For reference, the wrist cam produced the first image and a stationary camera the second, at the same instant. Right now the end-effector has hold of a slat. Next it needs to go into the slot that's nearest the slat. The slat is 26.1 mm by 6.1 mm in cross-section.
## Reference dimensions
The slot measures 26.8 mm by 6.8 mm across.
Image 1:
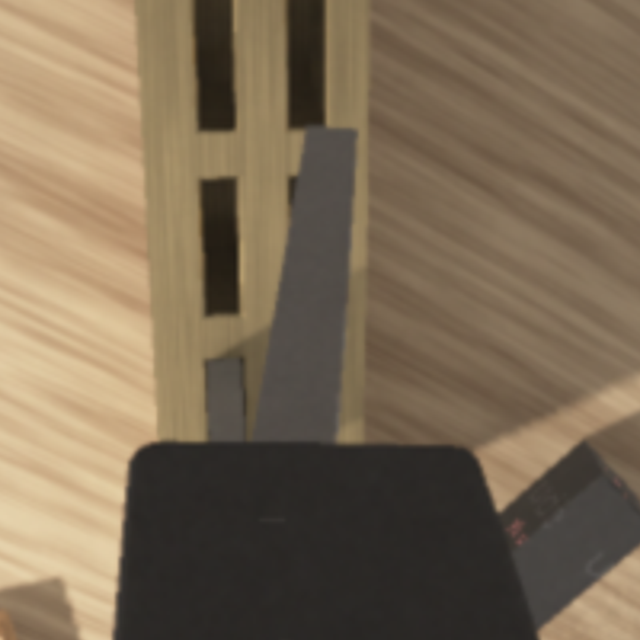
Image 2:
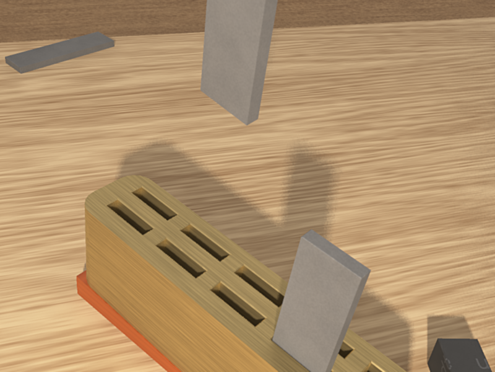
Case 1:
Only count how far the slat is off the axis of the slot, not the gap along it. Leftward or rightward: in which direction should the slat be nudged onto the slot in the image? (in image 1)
Rightward

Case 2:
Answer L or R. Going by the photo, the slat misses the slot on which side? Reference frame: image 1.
L

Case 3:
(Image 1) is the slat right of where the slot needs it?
no

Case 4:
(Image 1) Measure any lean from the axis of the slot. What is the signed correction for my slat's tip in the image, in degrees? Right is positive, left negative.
-7°

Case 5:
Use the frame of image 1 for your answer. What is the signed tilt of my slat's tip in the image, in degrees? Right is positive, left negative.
7°

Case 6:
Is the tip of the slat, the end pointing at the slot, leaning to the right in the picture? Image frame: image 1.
Yes

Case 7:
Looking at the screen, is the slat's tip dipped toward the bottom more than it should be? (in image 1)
No

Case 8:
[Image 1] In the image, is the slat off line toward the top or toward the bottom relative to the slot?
Toward the bottom

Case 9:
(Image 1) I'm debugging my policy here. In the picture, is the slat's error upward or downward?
Downward

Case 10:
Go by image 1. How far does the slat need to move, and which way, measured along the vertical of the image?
5 mm toward the top

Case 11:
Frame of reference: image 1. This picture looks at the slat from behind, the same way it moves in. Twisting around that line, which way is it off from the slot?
Clockwise.
